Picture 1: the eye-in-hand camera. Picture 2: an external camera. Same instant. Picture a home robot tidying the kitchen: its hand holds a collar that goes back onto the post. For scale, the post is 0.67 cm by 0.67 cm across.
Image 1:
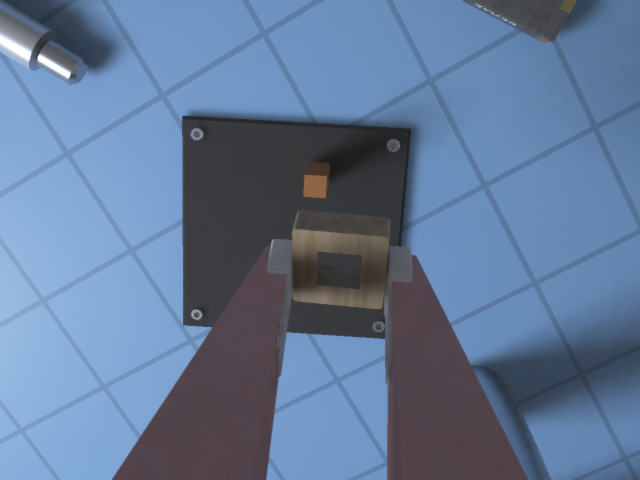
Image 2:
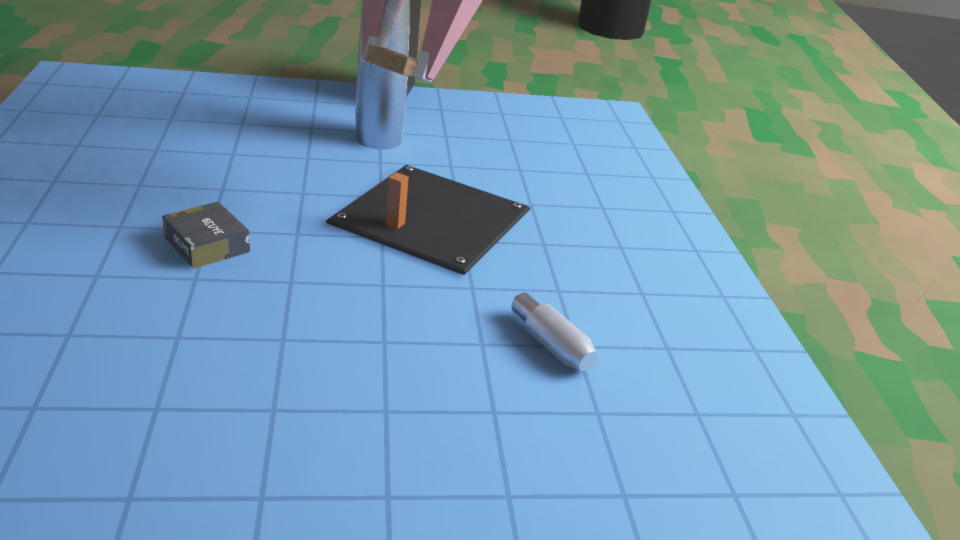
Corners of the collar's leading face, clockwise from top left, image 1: (297, 208), (390, 216), (383, 287), (297, 279)
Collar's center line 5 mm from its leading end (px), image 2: (397, 59)
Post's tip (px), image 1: (315, 186)
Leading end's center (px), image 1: (342, 249)
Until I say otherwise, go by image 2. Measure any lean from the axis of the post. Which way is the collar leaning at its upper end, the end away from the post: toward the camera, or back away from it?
Back away from it
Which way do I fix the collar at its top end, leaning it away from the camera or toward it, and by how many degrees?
Toward the camera, 17°
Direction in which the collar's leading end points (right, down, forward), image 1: [0.12, -0.60, 0.79]
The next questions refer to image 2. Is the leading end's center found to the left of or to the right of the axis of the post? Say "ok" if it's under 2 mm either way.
Left
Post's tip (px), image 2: (398, 177)
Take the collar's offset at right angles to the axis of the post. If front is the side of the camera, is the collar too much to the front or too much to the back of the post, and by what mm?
Too much to the back, 8.8 mm.
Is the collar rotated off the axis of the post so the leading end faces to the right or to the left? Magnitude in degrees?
Left, 13°
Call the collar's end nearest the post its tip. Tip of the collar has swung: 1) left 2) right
1
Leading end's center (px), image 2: (393, 70)
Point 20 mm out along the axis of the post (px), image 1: (310, 200)
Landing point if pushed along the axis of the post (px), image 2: (387, 167)
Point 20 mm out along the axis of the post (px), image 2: (401, 138)
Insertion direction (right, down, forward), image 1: [0.05, -0.27, 0.96]
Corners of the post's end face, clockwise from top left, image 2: (388, 177), (396, 172), (408, 176), (401, 181)
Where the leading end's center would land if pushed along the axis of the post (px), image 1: (344, 204)
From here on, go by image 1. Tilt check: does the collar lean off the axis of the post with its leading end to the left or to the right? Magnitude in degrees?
Right, 4°
